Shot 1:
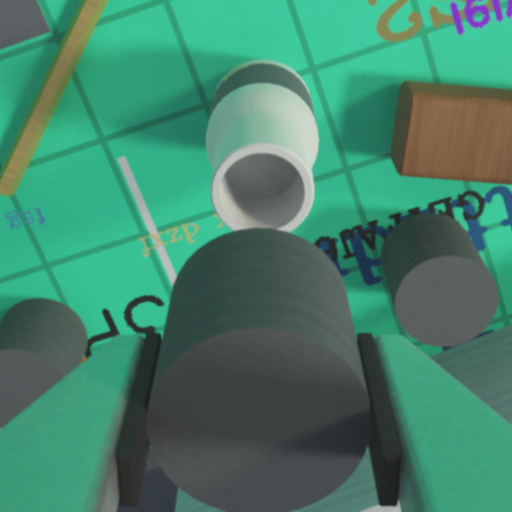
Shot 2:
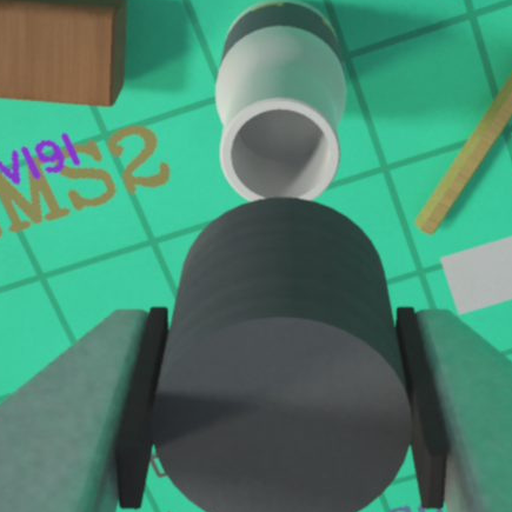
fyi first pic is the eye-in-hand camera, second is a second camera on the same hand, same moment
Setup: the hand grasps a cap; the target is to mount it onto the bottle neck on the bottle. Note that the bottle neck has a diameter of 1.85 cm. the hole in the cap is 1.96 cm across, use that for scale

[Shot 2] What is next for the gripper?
It's lined up and straight, so slide it straight on.
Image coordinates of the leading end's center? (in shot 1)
[259, 307]
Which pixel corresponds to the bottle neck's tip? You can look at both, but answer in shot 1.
[262, 192]
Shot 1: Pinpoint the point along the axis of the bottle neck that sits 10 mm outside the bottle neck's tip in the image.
[262, 216]
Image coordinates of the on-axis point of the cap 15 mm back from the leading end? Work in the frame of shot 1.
[259, 377]
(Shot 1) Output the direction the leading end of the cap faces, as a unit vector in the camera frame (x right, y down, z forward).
[0.00, -0.31, 0.95]
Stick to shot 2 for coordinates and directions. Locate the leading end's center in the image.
[282, 288]
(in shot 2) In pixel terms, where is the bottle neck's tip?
[280, 155]
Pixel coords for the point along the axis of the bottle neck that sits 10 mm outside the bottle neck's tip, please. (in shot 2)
[280, 183]
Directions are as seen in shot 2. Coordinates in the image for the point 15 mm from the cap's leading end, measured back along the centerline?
[282, 372]
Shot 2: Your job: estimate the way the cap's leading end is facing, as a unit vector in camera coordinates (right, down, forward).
[0.00, -0.31, 0.95]
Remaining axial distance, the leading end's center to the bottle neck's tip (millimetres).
38 mm
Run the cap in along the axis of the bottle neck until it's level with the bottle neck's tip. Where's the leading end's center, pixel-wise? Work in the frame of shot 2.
[283, 154]
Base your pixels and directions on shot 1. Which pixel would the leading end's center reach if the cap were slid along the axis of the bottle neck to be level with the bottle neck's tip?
[259, 194]
